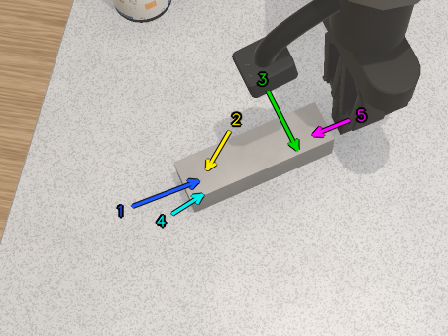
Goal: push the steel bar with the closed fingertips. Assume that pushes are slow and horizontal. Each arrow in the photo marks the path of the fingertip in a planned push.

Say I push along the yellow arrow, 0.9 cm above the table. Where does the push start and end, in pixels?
From (229, 131) to (207, 169)

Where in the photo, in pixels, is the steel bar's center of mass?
(255, 157)

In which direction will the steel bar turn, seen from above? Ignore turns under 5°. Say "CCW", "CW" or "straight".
CCW
